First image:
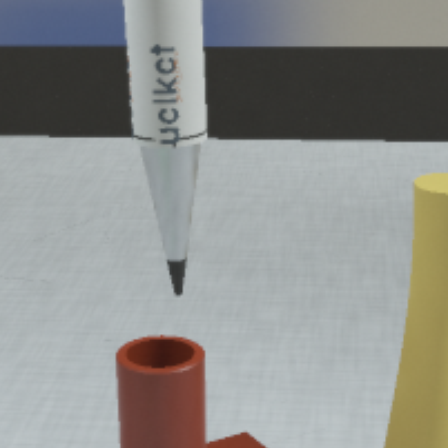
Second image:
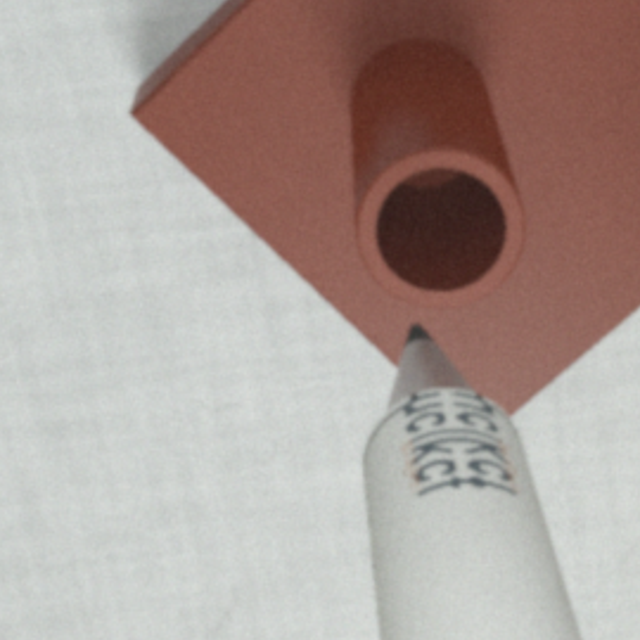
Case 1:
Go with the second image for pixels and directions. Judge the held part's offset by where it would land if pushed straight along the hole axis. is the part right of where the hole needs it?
no
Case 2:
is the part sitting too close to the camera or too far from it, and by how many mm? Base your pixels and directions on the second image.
too far from the camera, 5.4 mm
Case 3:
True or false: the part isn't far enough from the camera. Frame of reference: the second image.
False
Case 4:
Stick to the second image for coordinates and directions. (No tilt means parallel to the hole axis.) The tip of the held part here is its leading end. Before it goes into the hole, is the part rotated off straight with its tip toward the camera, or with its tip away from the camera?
It's rotated with its tip away from the camera.
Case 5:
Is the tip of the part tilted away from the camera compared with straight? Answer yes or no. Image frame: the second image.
yes
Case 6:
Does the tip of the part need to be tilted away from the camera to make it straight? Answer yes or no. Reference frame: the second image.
no
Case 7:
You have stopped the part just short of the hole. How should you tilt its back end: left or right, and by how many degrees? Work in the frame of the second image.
Left, 2°
